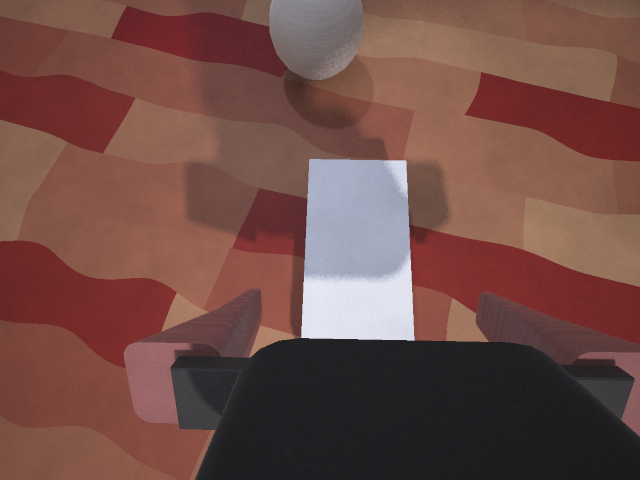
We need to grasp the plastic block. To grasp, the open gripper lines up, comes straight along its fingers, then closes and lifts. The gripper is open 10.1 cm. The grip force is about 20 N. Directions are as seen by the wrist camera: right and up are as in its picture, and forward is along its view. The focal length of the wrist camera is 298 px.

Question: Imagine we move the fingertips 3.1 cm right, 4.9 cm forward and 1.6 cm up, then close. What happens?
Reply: A finger hits the plastic block on the way in.
